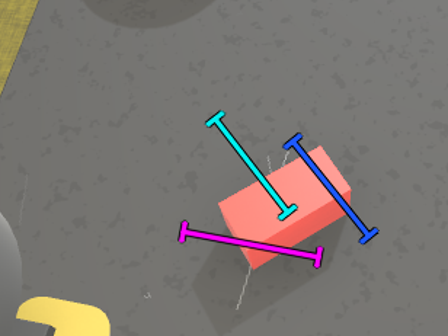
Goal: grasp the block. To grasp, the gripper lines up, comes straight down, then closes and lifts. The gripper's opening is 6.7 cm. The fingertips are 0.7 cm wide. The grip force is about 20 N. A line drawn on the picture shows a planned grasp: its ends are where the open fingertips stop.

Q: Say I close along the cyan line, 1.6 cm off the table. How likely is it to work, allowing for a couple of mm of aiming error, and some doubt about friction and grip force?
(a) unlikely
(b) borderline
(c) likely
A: a
